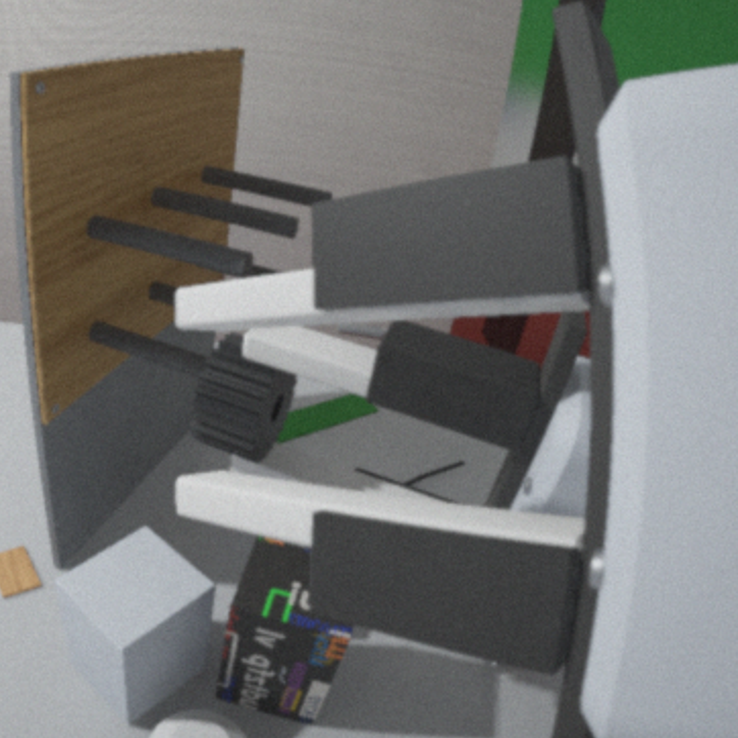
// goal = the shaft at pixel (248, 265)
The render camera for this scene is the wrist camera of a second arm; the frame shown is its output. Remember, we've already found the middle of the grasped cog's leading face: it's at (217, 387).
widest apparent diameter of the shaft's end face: 27 px
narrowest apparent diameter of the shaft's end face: 9 px
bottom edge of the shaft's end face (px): (244, 278)
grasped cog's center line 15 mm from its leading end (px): (256, 401)
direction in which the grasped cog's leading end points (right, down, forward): [-0.89, -0.30, 0.35]
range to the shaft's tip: 21.8 cm
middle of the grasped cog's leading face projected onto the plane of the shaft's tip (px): (213, 386)
